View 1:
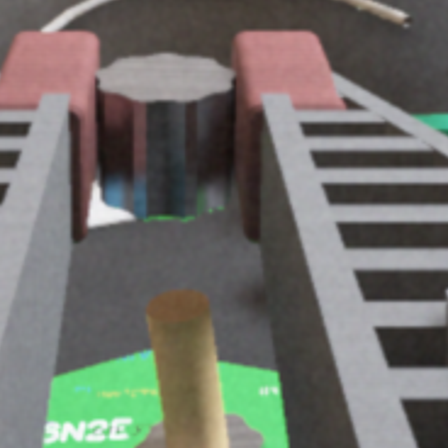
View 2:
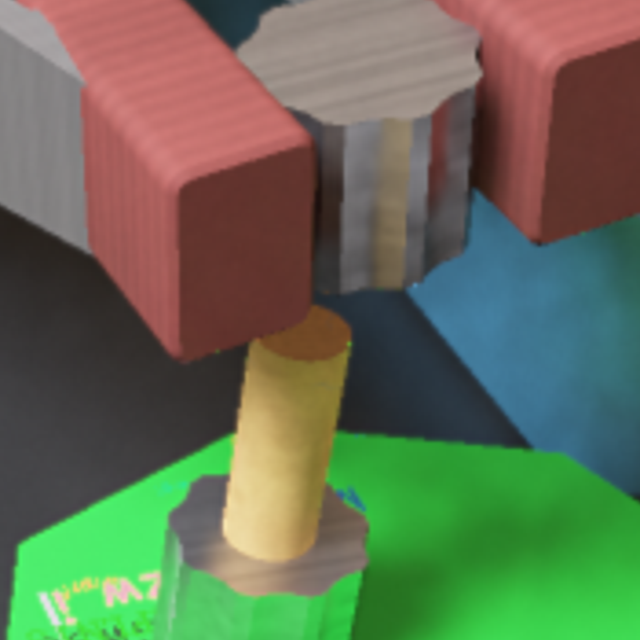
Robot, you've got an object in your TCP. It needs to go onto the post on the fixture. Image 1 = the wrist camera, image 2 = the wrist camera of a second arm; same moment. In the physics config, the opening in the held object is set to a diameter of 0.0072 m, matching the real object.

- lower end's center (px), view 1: [165, 190]
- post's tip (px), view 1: [177, 305]
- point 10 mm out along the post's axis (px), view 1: [165, 222]
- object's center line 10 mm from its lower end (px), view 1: [165, 105]
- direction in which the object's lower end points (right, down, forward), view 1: [0.00, 0.97, 0.26]
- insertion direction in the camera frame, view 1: [0.13, 0.96, 0.26]
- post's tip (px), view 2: [302, 331]
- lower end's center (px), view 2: [353, 226]
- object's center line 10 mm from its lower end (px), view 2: [358, 98]
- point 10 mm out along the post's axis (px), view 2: [321, 212]
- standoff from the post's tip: 11.6 mm
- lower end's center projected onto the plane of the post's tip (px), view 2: [328, 366]
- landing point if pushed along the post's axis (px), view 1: [178, 285]

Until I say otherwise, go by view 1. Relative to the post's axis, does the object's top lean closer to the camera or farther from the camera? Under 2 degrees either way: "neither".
neither

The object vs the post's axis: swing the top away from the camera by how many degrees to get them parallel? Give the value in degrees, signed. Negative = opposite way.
1

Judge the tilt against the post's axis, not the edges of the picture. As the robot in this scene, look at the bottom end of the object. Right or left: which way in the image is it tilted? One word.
left

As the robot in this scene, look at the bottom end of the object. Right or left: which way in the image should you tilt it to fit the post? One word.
right

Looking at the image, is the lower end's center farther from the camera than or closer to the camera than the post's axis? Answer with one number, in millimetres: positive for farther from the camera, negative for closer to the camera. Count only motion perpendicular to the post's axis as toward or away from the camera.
4.2

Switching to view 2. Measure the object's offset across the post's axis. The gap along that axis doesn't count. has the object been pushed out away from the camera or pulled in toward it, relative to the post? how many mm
pulled in toward the camera, 3.6 mm

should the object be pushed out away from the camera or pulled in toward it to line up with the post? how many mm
pushed out away from the camera, 3.6 mm
